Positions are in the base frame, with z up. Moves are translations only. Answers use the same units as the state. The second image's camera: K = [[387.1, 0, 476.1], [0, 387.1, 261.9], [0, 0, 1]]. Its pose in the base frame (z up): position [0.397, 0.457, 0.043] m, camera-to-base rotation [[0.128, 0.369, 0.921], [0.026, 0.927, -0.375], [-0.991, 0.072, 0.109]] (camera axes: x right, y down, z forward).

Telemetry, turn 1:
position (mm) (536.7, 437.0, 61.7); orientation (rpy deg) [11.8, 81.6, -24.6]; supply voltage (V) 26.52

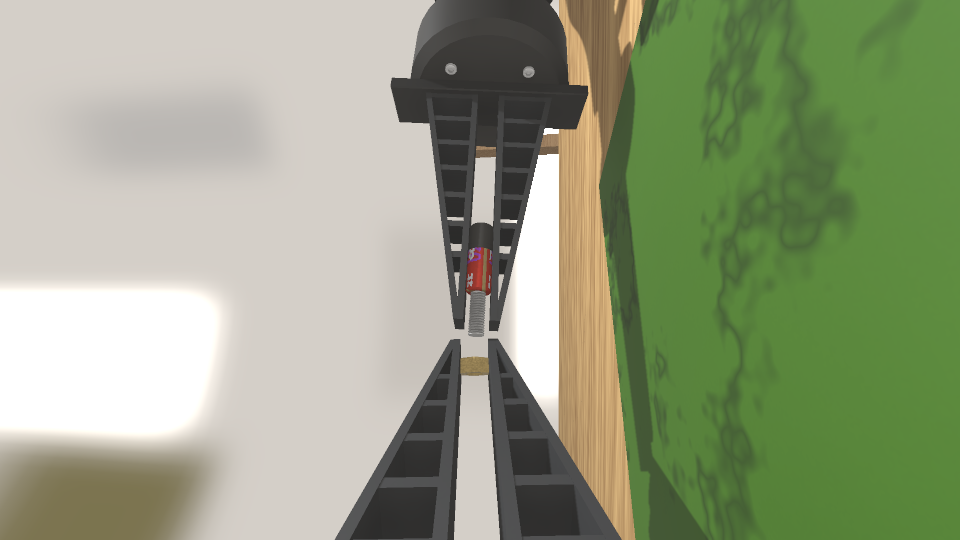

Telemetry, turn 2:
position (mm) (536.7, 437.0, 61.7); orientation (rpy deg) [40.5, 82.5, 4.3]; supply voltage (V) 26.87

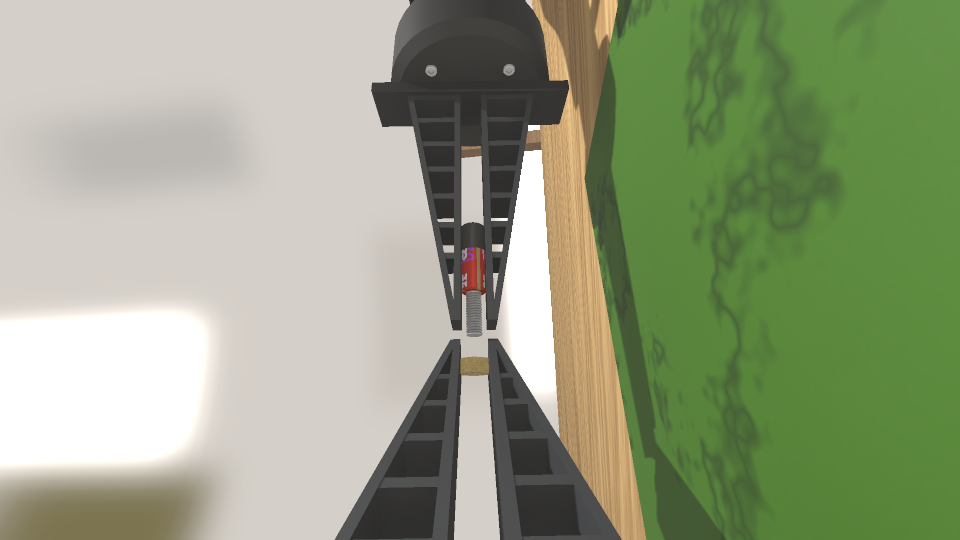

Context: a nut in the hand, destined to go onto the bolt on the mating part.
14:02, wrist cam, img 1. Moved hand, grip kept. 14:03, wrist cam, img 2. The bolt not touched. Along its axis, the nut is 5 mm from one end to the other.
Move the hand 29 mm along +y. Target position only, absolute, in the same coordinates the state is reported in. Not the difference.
(536.7, 466.0, 61.7)
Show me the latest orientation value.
[40.5, 82.5, 4.3]
